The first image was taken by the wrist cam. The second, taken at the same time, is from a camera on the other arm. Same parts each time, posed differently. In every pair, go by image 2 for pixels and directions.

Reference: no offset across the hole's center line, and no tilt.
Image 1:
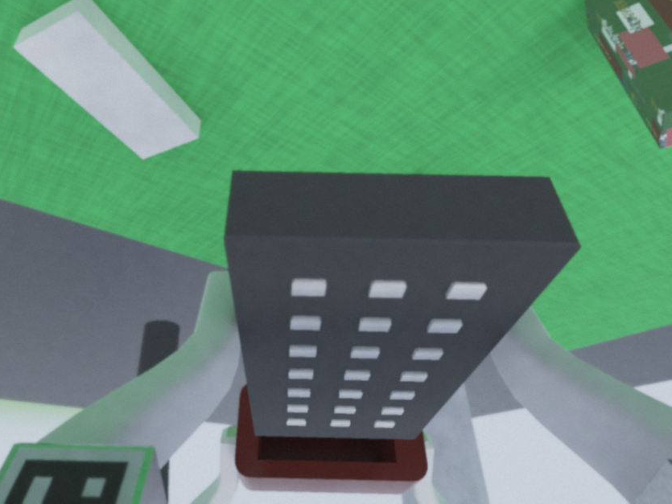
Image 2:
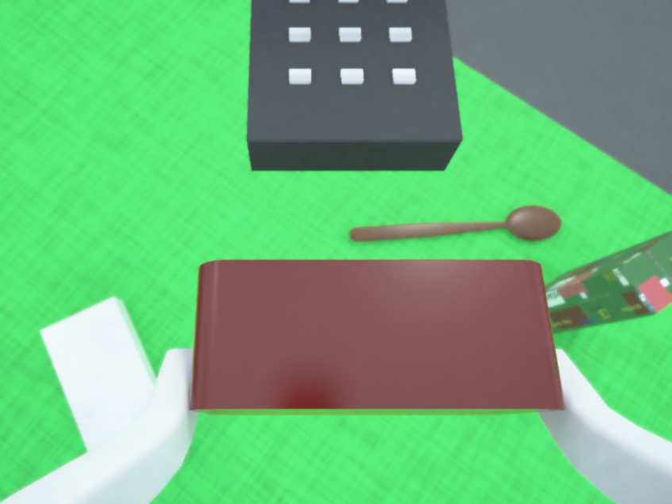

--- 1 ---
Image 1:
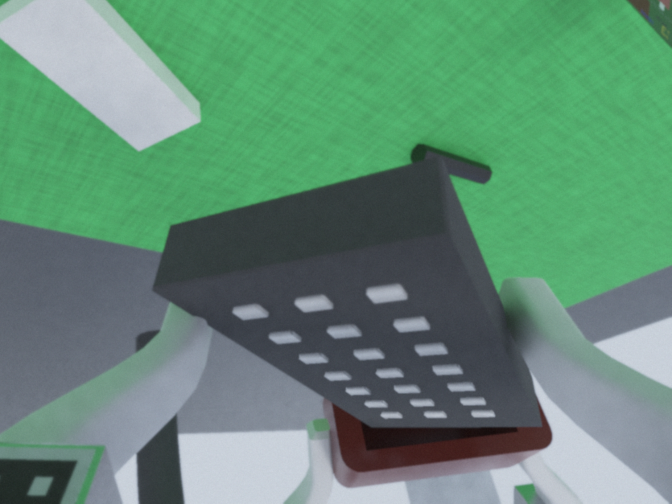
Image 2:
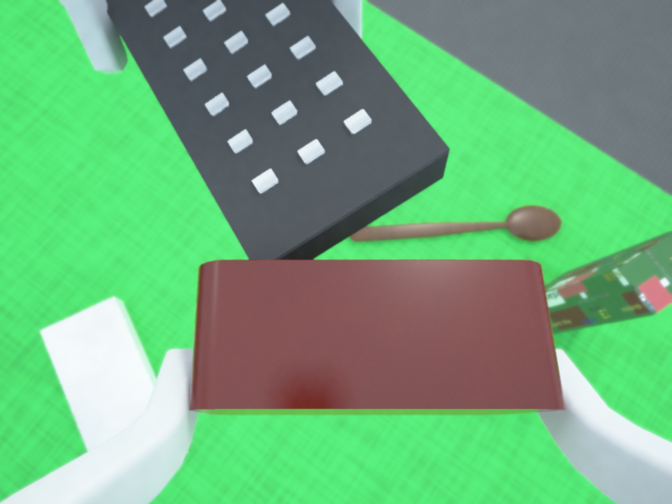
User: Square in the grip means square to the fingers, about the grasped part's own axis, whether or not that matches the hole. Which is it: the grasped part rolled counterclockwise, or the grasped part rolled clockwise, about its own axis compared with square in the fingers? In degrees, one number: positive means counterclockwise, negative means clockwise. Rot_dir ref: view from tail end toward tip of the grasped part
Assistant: -5
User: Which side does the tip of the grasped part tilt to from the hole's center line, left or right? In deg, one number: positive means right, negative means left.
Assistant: 29
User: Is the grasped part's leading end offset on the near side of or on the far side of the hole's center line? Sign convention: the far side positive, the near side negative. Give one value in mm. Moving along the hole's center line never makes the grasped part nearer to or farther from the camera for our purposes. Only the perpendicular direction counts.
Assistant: 0.2
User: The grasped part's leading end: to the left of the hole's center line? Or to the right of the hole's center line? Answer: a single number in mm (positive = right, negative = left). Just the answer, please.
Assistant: 0.2

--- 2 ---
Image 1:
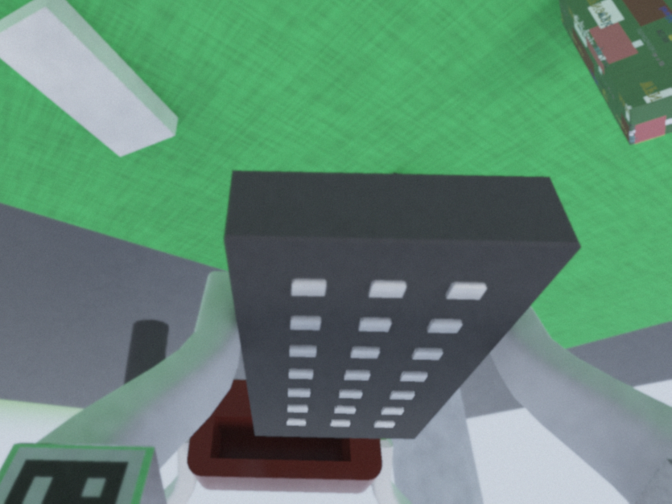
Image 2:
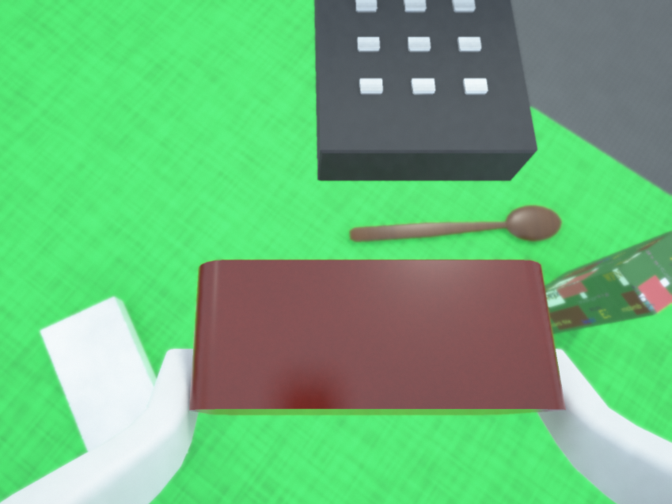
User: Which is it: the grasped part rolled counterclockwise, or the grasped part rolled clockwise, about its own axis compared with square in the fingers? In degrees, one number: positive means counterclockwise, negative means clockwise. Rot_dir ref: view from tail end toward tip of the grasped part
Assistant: 0
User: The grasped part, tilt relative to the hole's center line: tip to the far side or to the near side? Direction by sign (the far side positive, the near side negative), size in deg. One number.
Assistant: 0
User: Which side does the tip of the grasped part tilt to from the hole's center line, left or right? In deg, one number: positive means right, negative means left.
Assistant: 0
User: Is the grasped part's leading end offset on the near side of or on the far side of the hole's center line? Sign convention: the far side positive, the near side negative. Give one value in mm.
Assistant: 4.0
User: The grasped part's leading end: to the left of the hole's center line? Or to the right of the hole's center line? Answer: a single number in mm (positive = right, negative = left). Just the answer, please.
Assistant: 15.6

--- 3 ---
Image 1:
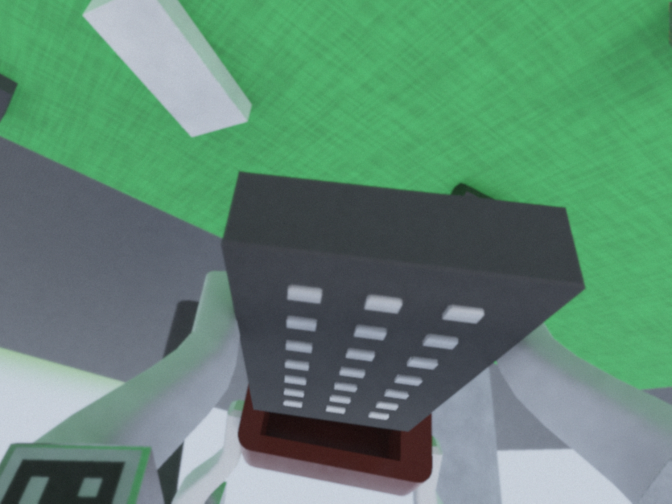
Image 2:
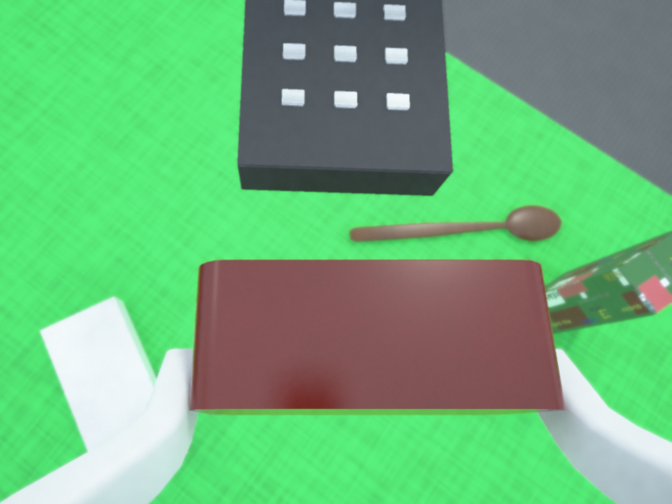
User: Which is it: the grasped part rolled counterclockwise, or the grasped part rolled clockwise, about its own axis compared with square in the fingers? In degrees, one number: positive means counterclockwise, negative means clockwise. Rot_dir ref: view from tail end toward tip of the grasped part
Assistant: -6
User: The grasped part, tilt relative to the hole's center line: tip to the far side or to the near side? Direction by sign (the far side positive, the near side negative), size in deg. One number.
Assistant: 4
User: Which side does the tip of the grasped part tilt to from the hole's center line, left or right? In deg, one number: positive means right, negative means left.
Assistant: -2
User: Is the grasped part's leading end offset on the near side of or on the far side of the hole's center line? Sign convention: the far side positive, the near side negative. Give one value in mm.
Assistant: 1.4
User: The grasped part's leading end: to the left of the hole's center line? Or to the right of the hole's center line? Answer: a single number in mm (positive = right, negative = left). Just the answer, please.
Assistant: -2.4

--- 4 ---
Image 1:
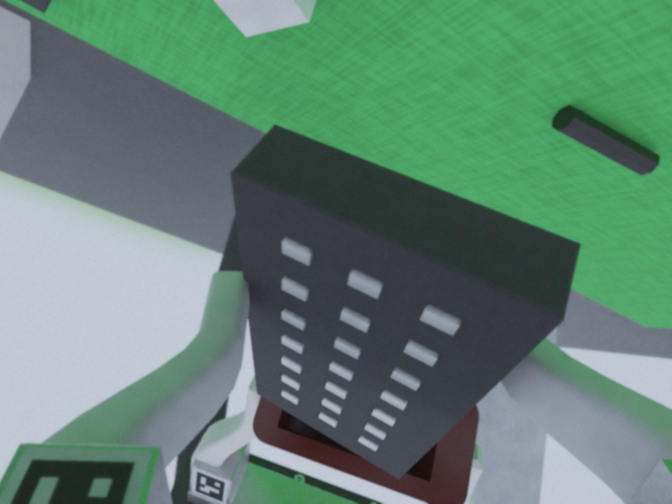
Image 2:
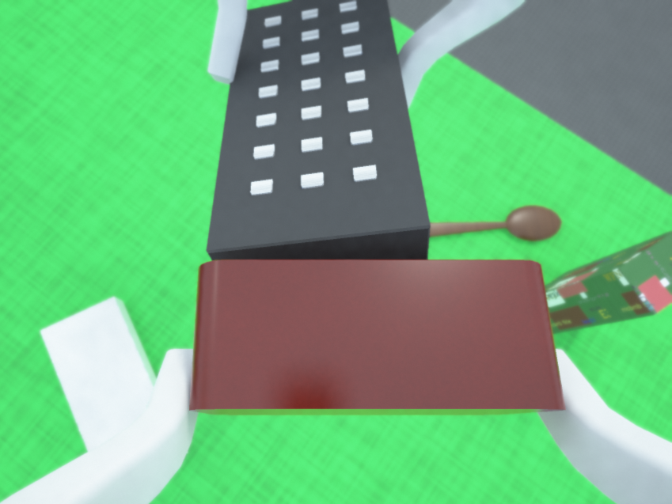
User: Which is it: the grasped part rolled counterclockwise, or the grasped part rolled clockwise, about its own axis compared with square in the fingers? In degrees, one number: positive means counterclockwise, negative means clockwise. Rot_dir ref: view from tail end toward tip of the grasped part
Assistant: -29
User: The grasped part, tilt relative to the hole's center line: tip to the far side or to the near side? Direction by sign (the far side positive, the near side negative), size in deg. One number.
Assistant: -15
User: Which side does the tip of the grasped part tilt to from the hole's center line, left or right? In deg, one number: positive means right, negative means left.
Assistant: 1
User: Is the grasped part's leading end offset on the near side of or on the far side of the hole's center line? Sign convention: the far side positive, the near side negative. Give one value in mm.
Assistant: 1.1
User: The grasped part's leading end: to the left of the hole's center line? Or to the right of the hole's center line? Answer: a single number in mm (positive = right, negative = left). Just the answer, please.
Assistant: -8.1

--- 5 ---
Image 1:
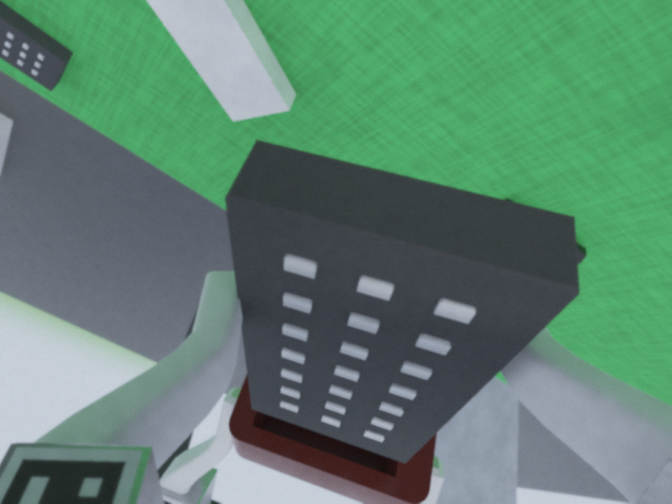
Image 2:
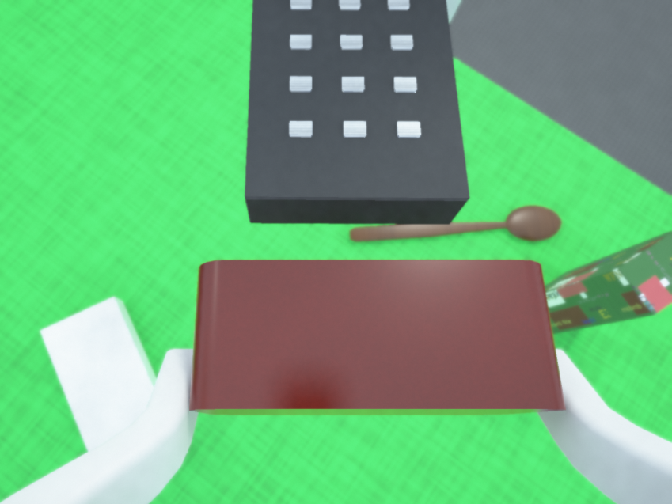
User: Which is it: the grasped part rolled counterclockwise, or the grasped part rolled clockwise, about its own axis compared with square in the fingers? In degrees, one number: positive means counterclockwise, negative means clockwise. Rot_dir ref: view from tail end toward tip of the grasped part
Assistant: -17
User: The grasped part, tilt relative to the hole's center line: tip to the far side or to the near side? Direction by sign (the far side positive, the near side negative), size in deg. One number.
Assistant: 0
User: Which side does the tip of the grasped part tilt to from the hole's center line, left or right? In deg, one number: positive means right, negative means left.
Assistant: 0
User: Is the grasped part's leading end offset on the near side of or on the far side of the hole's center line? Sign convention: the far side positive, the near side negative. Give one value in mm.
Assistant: 0.3
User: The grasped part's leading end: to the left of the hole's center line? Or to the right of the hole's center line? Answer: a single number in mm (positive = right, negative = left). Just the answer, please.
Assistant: -0.1
